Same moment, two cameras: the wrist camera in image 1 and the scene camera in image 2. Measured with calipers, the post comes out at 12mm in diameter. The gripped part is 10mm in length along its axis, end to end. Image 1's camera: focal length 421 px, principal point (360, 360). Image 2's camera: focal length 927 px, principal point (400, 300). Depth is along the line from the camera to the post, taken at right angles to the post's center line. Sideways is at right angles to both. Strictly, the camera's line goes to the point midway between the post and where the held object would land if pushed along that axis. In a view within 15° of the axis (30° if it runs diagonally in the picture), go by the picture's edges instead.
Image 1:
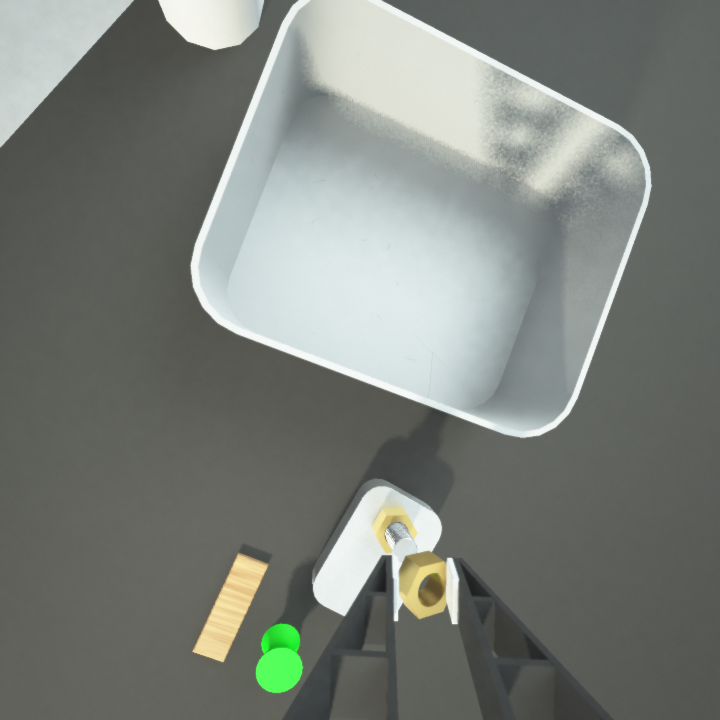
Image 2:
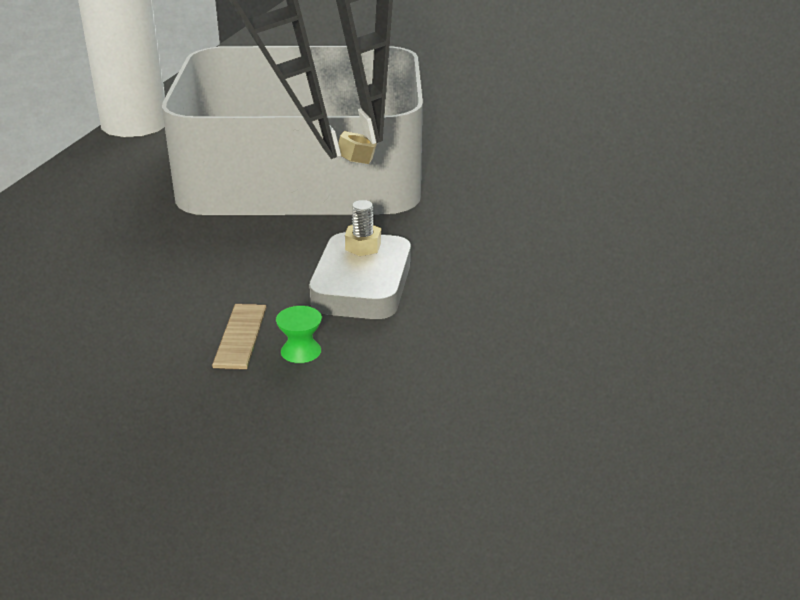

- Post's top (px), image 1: (405, 550)
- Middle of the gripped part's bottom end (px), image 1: (416, 576)
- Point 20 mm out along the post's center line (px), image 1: (417, 573)
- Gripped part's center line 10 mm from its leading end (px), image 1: (431, 589)
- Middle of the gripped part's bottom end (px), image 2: (354, 156)
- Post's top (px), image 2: (362, 204)
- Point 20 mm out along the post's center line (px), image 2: (361, 172)
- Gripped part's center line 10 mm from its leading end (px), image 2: (358, 139)
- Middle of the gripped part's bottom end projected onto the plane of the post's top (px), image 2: (355, 202)
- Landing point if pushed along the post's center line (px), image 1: (399, 543)

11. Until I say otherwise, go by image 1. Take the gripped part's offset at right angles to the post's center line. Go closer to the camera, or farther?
Farther.

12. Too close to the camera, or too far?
Too close.

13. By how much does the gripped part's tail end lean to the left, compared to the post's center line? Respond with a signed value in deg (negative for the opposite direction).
-16

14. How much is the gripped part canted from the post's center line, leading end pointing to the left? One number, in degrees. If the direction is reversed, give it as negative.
+16

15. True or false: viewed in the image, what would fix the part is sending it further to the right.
True

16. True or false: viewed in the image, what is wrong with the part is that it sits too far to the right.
False
